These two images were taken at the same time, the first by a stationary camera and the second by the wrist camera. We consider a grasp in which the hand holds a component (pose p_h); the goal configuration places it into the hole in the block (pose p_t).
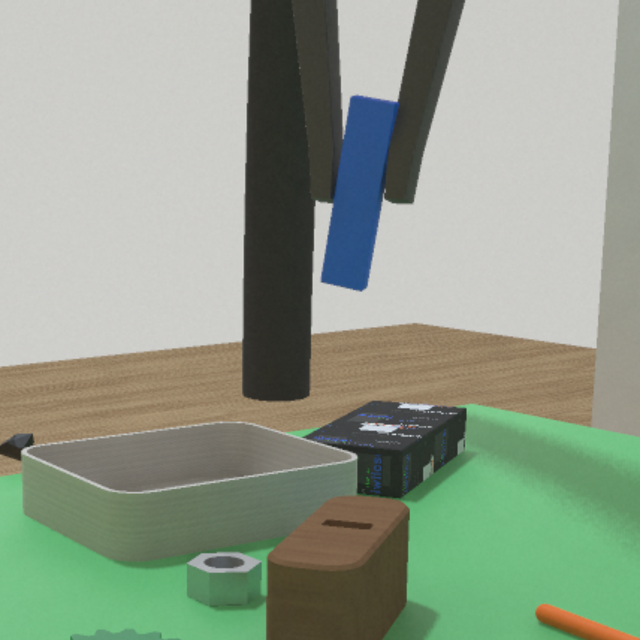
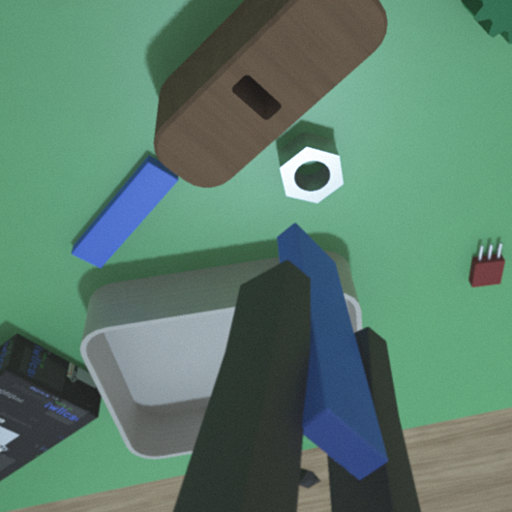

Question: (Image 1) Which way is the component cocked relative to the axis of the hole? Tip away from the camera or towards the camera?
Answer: Away

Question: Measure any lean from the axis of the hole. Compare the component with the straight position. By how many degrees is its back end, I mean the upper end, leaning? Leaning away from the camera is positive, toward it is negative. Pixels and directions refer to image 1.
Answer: -9°

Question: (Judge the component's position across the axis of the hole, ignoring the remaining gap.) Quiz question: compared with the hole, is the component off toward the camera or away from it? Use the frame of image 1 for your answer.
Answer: Toward it

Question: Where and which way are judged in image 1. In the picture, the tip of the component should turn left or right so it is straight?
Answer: right

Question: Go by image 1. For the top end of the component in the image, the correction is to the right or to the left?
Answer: left
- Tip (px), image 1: x=343, y=285
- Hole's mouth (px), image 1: x=347, y=524
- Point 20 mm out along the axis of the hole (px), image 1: x=348, y=470
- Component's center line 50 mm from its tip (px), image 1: x=368, y=139
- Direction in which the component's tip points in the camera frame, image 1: [-0.11, 0.92, 0.38]
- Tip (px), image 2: x=306, y=250
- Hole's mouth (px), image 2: x=257, y=98
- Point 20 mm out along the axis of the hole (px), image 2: x=261, y=126
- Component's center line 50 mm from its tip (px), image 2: x=333, y=389
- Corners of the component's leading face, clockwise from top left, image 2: x=275, y=236, x=295, y=221, x=336, y=263, x=317, y=277
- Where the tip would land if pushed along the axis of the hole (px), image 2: x=275, y=87
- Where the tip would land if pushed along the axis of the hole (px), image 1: x=337, y=529
